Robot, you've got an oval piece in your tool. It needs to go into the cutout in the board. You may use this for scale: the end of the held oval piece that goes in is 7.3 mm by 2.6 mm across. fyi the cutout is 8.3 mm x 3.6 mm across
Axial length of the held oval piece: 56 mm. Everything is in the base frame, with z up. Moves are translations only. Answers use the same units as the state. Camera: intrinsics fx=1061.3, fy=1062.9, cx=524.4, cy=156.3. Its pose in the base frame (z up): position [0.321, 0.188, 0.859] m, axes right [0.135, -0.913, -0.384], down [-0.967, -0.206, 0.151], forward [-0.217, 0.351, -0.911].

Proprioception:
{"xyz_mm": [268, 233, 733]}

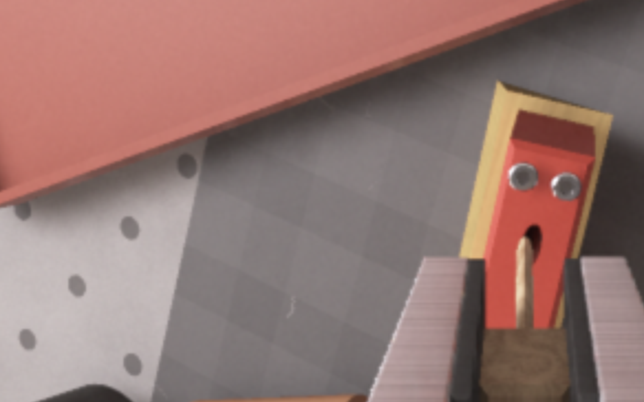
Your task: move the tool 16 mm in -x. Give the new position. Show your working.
Now at [268, 233, 733]
Move by [-16, 0, 0]
x: 268 - 16 = 252
y: 233 + 0 = 233
z: 733 + 0 = 733
Answer: [252, 233, 733]
